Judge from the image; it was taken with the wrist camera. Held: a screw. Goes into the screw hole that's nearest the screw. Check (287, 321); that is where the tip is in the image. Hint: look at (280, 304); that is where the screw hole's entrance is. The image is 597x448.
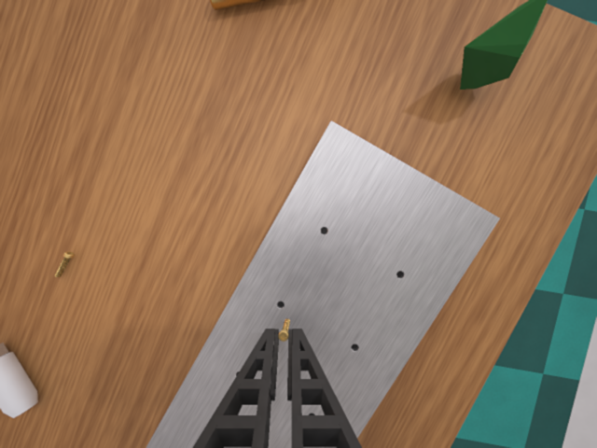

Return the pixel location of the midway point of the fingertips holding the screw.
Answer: (283, 331)

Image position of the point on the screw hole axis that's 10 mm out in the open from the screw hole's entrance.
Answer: (278, 312)

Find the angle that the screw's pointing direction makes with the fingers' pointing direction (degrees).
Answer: 30°

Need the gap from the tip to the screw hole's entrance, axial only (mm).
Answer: 6 mm

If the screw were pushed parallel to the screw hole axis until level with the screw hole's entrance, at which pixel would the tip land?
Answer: (288, 315)

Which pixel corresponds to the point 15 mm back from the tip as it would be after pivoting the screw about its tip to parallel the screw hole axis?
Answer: (285, 336)

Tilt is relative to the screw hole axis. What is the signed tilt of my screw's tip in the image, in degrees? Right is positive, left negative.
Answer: 3°

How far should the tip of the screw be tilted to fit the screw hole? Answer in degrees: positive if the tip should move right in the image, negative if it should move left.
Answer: -3°

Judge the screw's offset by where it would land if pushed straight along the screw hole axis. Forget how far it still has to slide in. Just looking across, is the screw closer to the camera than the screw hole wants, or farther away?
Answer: farther away

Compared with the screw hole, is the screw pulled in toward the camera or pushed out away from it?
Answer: Pushed out

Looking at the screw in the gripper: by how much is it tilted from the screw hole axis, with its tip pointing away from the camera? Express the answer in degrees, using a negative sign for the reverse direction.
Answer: 3

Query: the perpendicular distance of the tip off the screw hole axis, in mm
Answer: 7 mm
